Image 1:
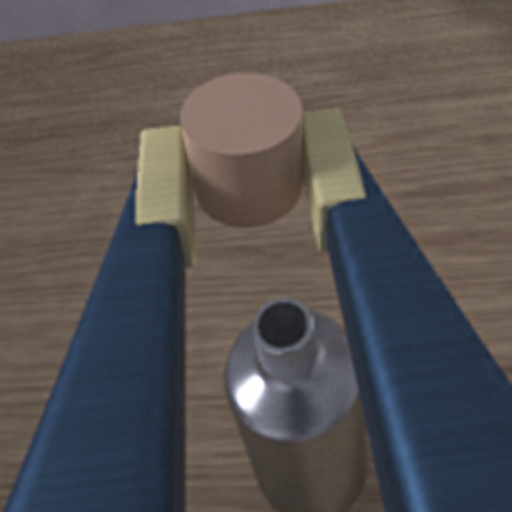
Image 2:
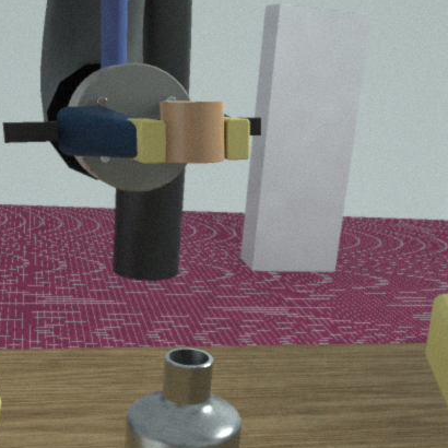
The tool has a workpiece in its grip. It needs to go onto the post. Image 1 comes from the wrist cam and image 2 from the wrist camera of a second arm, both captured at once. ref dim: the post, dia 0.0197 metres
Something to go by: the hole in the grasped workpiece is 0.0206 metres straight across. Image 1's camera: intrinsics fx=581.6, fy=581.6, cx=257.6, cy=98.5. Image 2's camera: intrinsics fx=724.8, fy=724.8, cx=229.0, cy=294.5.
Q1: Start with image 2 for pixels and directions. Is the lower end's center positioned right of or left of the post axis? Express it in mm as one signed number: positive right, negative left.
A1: -4.3
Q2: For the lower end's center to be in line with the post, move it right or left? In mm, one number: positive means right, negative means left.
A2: 4.3
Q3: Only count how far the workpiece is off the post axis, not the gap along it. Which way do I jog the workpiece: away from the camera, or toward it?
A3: toward
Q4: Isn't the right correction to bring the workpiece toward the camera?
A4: Yes
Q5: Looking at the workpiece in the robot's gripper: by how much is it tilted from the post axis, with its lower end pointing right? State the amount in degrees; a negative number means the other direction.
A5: 5
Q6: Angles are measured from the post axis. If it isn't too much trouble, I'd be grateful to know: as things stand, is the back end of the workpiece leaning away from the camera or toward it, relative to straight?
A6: Away
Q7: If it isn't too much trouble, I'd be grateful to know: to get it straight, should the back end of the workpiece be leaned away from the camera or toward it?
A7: Toward
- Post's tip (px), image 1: x=282, y=324
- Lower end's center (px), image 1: x=248, y=184
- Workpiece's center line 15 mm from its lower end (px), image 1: x=243, y=135
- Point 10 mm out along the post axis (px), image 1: x=278, y=305
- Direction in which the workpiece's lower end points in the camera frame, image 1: [0.06, 0.76, 0.65]
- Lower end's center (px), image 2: x=193, y=160
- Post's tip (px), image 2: x=189, y=357
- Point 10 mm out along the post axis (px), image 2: x=191, y=333
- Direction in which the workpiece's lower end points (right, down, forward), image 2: [0.01, 0.96, 0.27]
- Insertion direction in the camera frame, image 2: [-0.09, 0.94, 0.31]
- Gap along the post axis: 76.3 mm
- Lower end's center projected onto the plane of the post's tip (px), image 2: x=179, y=344
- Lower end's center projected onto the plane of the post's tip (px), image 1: x=287, y=365
